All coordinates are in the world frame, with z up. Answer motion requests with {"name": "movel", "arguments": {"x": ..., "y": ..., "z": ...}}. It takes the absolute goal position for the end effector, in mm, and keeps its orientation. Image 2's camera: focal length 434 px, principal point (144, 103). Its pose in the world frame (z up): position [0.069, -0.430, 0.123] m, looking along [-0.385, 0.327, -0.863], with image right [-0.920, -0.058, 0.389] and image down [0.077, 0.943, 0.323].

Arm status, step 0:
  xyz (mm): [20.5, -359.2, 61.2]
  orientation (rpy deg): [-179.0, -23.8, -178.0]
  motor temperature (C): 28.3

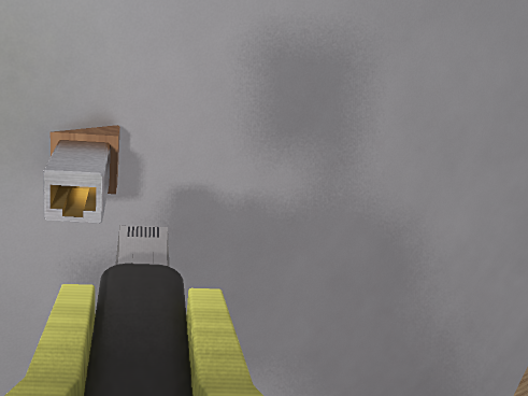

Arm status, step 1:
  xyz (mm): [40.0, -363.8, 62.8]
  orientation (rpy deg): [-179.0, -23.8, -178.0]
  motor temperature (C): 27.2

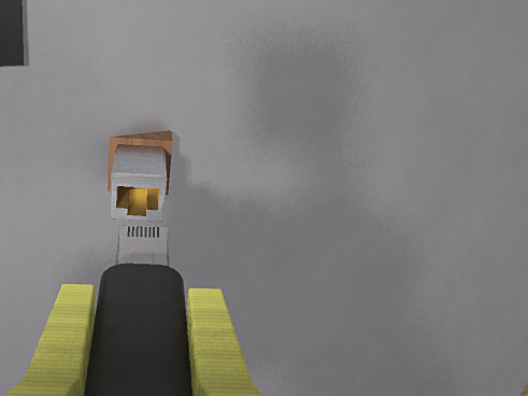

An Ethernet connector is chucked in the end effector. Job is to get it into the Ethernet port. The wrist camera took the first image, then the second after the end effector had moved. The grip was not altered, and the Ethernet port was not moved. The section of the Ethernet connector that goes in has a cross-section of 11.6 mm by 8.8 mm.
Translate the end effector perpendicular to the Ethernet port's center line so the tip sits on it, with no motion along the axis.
{"name": "movel", "arguments": {"x": 41.7, "y": -362.1, "z": 62.0}}
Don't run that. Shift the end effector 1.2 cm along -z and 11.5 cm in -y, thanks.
{"name": "movel", "arguments": {"x": 40.0, "y": -478.8, "z": 50.8}}
